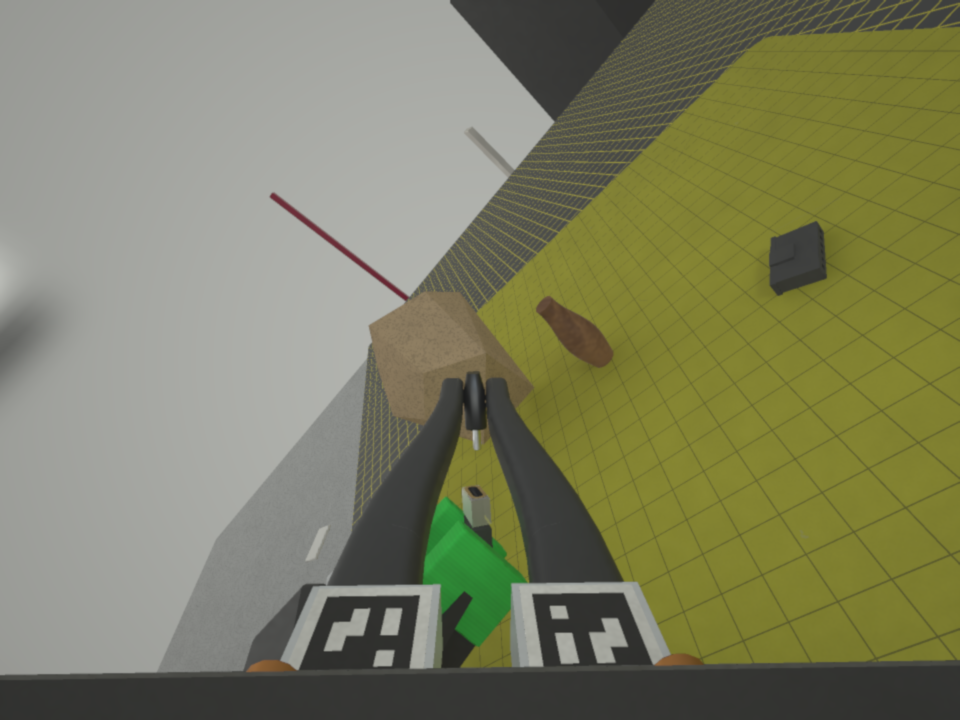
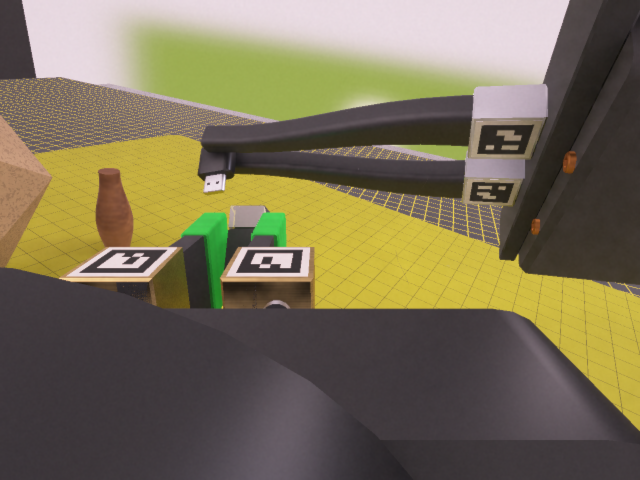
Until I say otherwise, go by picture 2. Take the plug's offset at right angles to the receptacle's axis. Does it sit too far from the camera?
Yes.
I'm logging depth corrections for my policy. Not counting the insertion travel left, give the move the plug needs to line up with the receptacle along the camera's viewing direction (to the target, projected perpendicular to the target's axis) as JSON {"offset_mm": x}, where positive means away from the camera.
{"offset_mm": -9}
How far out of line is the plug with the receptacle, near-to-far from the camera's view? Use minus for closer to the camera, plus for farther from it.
+9 mm
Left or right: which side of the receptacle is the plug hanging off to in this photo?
left
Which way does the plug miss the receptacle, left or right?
left
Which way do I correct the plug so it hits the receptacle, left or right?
right
